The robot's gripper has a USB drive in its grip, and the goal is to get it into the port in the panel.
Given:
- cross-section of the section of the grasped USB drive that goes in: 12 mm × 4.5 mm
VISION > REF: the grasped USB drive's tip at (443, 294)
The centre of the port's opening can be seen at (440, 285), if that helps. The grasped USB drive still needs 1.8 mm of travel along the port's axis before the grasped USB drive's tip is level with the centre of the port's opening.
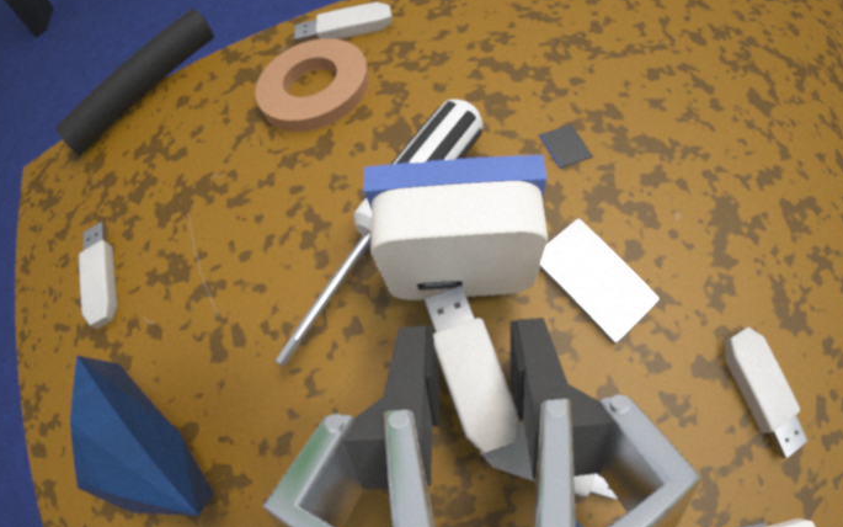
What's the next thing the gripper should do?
Swing the USB drive's back end 16 deg left, pivoting on its tip. Move the USB drive 1 mm left and 3 mm closer to the camera. Then slide it straight in.
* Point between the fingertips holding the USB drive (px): (473, 349)
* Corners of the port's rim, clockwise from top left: (418, 283), (460, 281), (461, 287), (420, 289)
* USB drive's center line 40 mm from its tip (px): (489, 418)
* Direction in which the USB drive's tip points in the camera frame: [-0.33, -0.90, 0.29]
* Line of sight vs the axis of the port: 69 deg
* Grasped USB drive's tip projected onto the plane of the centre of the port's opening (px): (443, 288)
